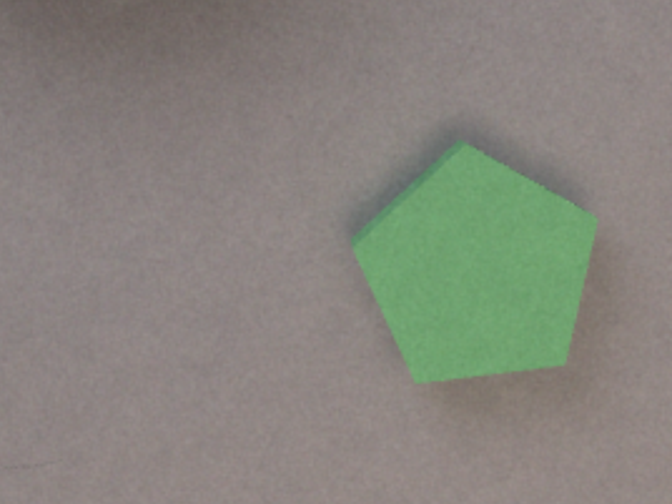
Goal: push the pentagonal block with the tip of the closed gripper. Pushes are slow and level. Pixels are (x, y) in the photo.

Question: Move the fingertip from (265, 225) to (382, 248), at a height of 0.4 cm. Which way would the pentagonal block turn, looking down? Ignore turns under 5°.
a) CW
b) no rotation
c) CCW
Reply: b
